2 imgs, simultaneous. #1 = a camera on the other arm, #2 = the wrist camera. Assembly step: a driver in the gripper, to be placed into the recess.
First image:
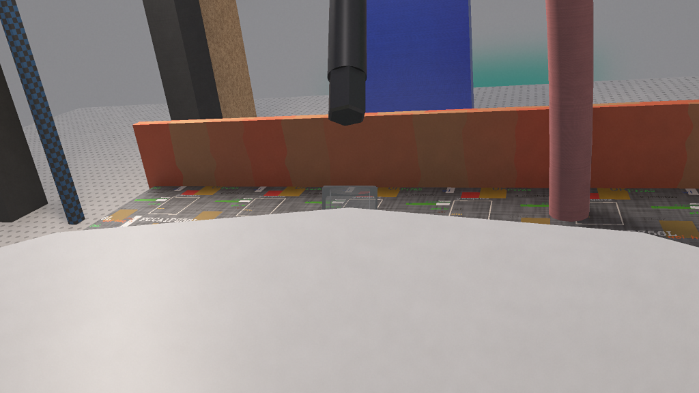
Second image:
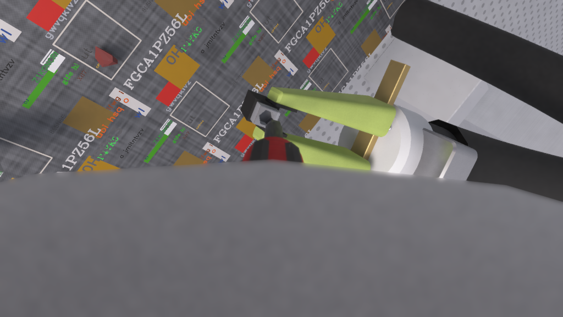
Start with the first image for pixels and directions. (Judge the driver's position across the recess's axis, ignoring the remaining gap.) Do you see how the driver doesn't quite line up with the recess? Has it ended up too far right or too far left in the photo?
It's ended up too far left.
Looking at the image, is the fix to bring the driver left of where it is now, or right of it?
The fix is to bring it right.
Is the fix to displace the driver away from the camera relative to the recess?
Yes
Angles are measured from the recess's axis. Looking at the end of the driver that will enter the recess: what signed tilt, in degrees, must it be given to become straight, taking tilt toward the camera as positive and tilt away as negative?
-12°
